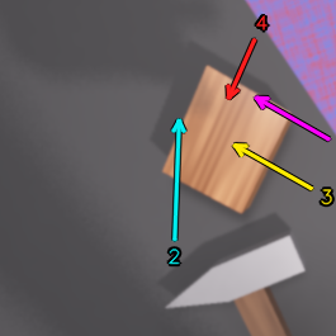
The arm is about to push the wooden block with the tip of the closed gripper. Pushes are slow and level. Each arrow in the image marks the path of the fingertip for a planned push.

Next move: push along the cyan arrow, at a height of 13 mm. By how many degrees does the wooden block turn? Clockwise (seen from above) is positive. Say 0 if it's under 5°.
41
